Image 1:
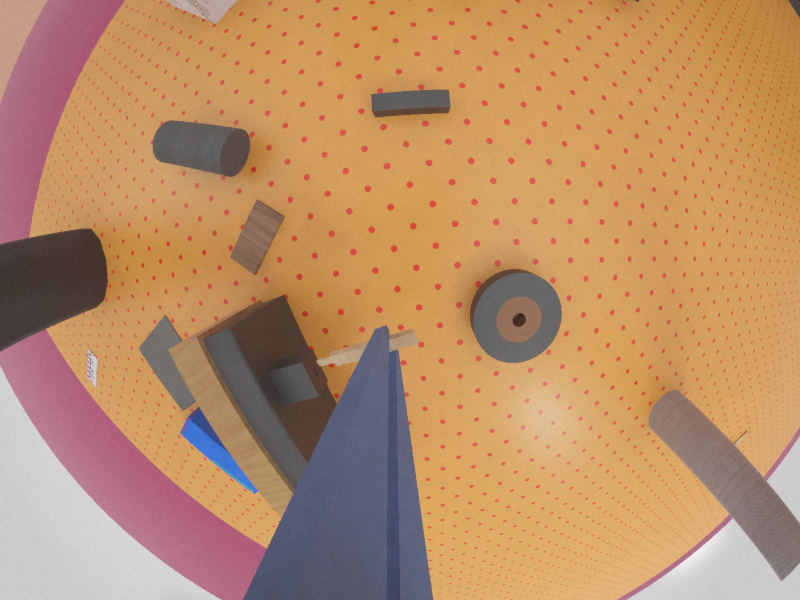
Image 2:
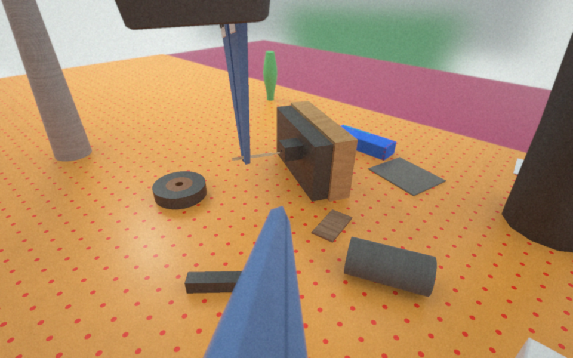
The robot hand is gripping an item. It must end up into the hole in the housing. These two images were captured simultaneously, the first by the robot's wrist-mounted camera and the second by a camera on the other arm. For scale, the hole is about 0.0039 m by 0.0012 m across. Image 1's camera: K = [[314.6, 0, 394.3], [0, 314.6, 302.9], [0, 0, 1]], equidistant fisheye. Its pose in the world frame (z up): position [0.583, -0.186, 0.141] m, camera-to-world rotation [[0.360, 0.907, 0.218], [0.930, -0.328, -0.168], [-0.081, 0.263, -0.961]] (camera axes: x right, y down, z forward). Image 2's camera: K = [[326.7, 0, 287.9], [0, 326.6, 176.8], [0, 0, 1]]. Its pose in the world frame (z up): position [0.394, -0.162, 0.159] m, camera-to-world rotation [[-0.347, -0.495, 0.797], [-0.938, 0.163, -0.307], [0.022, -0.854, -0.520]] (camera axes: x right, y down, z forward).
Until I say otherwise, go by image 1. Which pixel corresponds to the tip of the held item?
[318, 363]
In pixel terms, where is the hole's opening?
[315, 372]
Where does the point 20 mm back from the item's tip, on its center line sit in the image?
[366, 350]
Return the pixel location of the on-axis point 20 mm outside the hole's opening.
[361, 358]
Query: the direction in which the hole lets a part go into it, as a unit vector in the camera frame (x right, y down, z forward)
[-0.93, 0.32, 0.17]
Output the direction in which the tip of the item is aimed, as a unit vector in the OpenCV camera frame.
[-0.94, 0.29, 0.16]
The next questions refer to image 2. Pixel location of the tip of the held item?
[279, 152]
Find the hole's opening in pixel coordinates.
[281, 150]
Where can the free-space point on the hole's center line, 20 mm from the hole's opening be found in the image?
[258, 154]
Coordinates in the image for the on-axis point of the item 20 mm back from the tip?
[255, 156]
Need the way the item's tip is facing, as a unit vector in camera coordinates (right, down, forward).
[0.95, -0.15, 0.28]
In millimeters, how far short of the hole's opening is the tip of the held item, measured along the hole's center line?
2.9 mm
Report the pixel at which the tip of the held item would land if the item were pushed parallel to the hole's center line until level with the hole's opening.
[282, 152]
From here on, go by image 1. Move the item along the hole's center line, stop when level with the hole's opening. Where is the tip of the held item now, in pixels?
[311, 365]
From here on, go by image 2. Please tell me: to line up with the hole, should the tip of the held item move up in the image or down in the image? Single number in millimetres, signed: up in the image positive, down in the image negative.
+1.3
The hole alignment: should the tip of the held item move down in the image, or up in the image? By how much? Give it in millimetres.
1.3 mm up
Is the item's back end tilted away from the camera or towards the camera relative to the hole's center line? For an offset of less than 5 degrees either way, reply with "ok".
ok
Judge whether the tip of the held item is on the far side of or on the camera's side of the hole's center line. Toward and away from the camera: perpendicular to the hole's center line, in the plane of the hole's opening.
Camera's side
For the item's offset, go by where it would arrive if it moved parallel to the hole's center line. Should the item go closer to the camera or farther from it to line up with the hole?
Farther
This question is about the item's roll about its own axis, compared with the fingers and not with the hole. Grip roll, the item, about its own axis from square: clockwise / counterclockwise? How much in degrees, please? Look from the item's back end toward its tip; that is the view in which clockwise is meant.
Unclear from this view: probably between 4 degrees clockwise and 31 degrees counterclockwise. I'd look again from closer, or from another side.
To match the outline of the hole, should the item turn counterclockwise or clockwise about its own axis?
Clockwise
